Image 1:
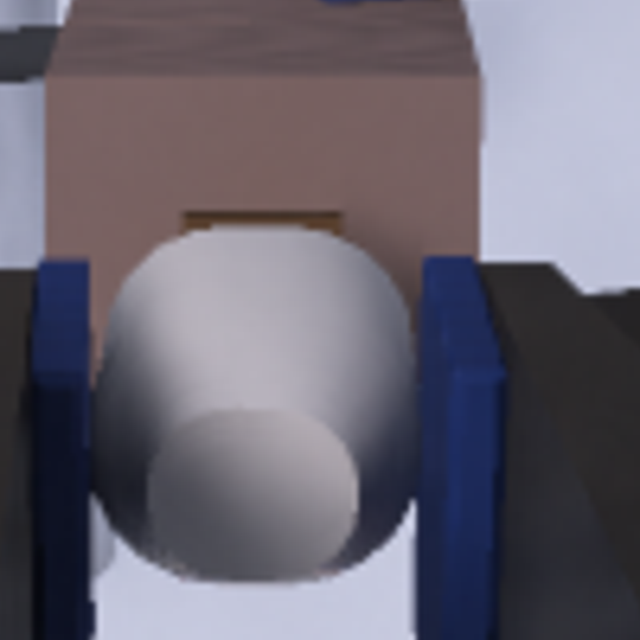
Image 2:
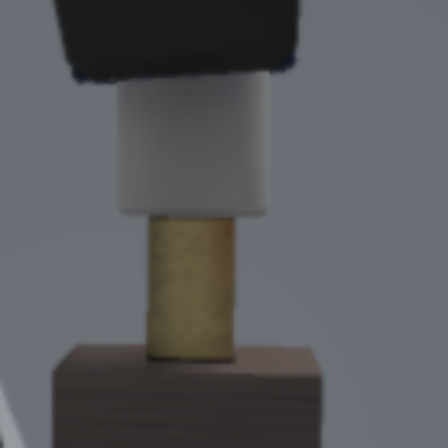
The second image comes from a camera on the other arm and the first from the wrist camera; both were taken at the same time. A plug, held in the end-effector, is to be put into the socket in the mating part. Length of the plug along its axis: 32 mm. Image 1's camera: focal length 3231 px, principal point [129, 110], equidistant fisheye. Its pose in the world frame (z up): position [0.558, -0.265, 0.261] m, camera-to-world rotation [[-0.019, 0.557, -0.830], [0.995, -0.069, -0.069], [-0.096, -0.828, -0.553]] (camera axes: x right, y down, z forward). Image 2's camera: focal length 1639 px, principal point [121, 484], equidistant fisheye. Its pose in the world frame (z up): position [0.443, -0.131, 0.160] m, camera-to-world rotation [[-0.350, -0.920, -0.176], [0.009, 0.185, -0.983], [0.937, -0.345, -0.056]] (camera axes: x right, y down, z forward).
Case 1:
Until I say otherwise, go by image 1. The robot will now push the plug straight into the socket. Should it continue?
Yes. It's lined up and straight, so guide it straight in.
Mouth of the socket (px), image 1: [262, 281]
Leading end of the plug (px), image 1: [262, 282]
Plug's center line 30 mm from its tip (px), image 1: [253, 478]
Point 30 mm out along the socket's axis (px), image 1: [253, 477]
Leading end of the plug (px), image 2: [190, 356]
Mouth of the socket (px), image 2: [190, 357]
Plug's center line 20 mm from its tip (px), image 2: [193, 121]
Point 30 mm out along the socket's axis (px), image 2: [194, 5]
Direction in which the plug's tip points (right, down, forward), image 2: [-0.01, 0.98, 0.18]
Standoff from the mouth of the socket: 0 mm
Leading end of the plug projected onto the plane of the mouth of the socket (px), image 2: [190, 357]
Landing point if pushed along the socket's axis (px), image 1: [262, 281]
